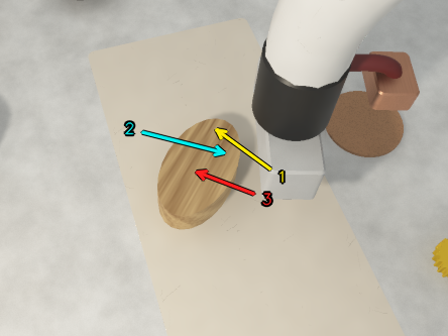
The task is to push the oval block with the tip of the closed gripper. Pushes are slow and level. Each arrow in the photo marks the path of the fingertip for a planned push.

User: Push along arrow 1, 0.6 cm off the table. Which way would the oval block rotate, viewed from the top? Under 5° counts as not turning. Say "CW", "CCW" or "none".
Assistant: CCW
